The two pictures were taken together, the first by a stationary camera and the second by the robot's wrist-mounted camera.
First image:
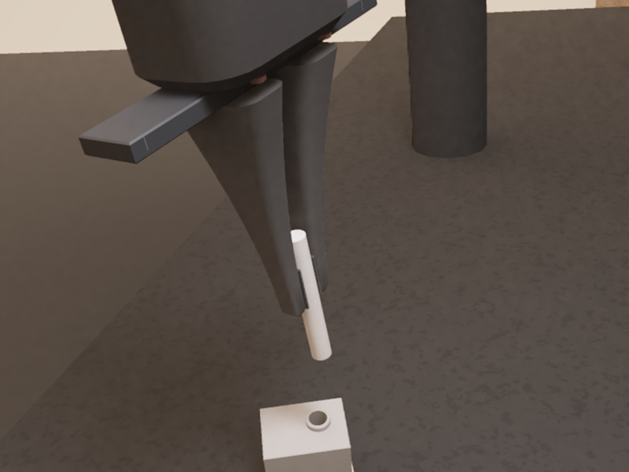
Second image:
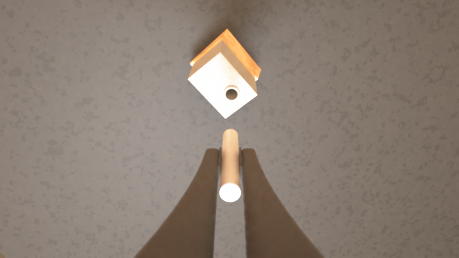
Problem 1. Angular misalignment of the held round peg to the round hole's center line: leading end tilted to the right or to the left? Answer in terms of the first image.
right

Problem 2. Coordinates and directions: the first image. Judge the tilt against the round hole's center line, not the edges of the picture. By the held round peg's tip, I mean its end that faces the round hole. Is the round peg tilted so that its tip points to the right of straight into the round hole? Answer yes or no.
yes

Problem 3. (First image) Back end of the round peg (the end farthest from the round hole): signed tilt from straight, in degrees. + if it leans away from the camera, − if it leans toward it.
5°

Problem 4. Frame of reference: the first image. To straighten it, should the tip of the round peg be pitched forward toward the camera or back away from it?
The tip should be pitched back away from the camera.

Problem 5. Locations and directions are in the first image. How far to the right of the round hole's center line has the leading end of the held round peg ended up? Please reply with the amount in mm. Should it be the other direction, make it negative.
4.1

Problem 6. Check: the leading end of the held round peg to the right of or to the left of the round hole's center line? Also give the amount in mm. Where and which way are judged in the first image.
right, 4.1 mm

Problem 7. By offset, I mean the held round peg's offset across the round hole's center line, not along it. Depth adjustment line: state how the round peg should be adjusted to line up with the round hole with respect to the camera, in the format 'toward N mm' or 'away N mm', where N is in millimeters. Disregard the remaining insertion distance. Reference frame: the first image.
away 3.1 mm

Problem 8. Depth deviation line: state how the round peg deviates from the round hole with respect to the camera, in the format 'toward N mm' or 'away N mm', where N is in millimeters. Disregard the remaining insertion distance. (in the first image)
toward 3.1 mm

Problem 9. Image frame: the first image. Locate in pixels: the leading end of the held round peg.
[321, 353]

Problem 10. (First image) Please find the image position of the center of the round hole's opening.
[317, 418]

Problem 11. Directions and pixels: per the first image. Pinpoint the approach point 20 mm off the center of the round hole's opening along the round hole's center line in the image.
[314, 386]

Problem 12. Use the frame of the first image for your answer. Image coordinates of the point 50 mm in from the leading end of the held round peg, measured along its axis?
[297, 246]

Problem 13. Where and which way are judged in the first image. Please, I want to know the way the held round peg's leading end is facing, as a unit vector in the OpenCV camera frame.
[0.18, 0.83, 0.52]

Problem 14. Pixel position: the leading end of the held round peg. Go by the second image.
[230, 135]

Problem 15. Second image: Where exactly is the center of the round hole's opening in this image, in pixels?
[231, 94]

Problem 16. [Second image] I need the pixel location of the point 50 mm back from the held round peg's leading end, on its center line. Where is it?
[230, 186]

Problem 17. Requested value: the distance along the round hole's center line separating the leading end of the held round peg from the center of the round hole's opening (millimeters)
41.7 mm

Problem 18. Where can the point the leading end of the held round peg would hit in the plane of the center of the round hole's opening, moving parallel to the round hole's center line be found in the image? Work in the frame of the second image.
[231, 102]

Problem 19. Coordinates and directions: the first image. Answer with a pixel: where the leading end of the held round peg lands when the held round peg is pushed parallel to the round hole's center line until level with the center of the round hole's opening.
[328, 422]

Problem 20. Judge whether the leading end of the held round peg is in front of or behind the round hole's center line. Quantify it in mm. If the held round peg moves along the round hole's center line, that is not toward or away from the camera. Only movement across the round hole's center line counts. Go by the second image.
behind, 5.2 mm

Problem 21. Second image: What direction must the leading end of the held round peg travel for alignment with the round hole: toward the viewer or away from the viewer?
toward
